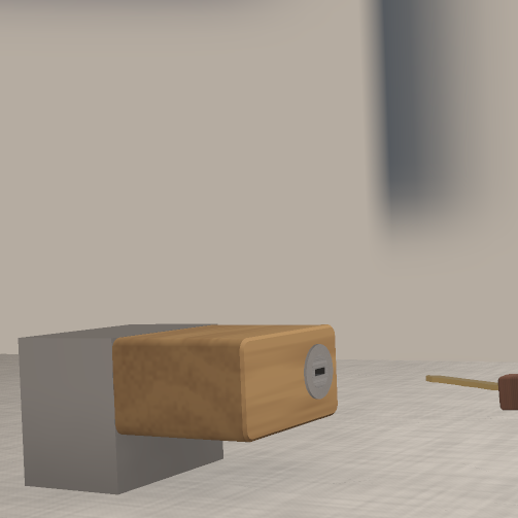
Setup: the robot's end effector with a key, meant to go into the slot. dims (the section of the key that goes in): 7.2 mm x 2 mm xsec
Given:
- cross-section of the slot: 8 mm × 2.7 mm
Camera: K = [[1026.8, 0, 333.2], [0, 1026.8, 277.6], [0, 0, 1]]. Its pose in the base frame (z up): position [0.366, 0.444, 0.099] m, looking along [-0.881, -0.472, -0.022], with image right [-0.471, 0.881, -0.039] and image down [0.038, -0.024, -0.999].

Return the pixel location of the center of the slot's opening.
(320, 371)

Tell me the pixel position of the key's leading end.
(426, 377)

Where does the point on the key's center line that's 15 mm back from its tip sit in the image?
(464, 382)

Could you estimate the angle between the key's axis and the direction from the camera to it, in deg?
67.9

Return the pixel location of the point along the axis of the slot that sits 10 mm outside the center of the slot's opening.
(342, 372)

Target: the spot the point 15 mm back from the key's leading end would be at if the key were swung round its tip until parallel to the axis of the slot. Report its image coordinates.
(464, 378)

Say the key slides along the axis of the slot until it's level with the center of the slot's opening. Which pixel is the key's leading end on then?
(332, 375)

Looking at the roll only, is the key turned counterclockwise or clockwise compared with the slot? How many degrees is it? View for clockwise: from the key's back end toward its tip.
0.0°

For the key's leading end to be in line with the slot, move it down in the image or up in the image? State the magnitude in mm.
2 mm up

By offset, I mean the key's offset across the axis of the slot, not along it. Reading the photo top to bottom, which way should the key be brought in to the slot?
Toward the top

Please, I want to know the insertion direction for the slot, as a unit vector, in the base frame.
[0.00, -1.00, 0.00]

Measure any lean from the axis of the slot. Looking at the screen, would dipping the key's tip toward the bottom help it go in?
Yes

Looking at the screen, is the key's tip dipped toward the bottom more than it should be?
No

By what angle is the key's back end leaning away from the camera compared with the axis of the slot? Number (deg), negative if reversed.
0.8

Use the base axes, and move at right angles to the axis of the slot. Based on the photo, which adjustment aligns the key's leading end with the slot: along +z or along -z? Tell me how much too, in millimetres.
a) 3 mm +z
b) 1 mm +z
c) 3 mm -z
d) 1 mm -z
a

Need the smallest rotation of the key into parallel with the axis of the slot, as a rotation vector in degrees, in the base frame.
[6, 0, 0]

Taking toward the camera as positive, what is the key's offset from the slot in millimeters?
-10 mm

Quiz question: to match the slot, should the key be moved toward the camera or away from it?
Toward it

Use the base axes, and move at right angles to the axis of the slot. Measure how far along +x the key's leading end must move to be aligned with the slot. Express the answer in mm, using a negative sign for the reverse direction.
10
